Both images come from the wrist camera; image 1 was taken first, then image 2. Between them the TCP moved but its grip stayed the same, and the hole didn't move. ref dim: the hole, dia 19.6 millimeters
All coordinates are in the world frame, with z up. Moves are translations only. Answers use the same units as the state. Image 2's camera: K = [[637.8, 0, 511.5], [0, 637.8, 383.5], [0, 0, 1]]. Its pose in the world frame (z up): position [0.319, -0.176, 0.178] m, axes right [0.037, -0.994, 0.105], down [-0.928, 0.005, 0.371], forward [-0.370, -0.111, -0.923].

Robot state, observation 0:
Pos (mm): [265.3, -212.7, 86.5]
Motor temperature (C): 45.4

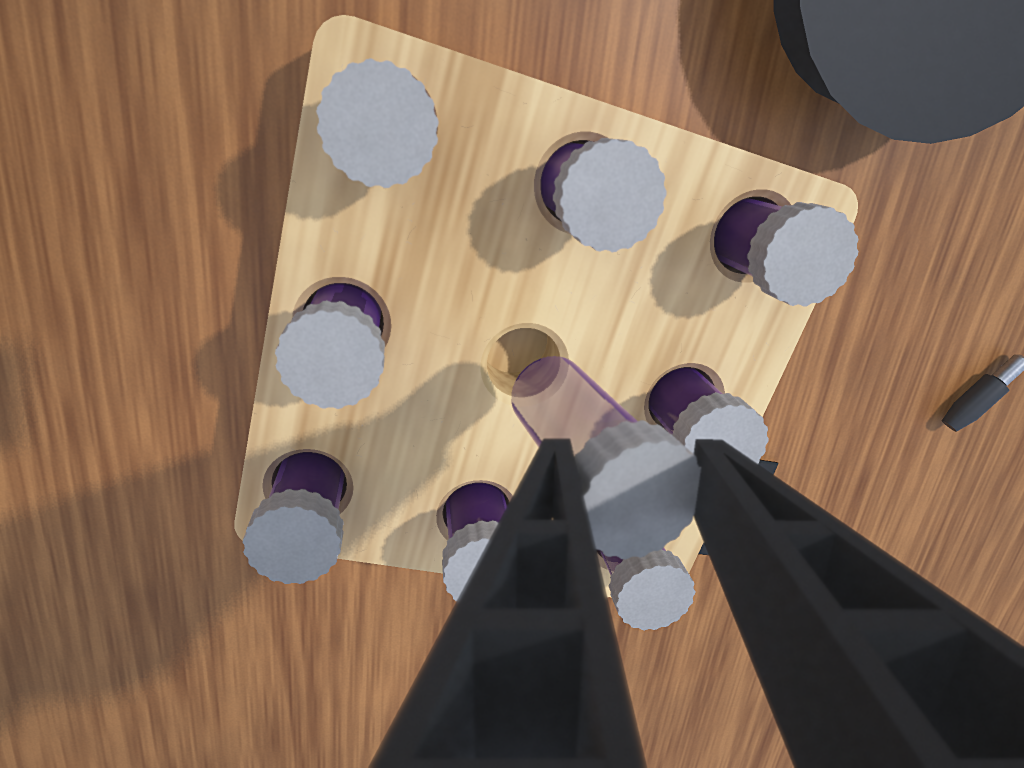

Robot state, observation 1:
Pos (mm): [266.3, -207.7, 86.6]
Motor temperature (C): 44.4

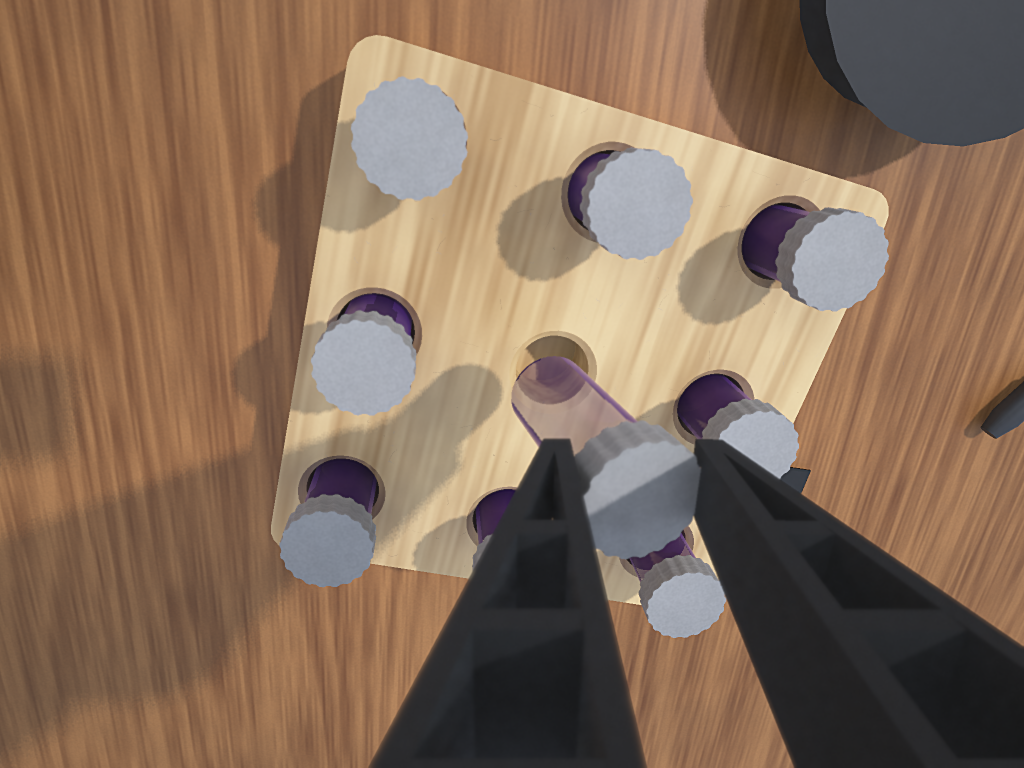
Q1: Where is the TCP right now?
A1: [266.3, -207.7, 86.6]
